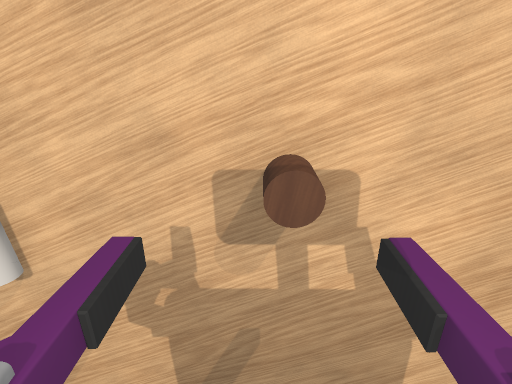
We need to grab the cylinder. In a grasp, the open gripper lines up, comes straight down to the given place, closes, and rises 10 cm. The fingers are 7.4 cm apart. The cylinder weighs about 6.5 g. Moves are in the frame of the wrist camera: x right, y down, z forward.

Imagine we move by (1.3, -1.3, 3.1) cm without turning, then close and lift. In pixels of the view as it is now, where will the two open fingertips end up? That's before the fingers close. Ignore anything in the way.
(202, 205) and (379, 206)

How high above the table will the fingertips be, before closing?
1.5 cm

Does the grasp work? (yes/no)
yes

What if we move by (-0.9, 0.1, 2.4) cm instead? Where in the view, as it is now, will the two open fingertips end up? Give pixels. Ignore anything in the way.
(144, 241) and (329, 242)

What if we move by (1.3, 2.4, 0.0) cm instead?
(183, 327) and (417, 330)
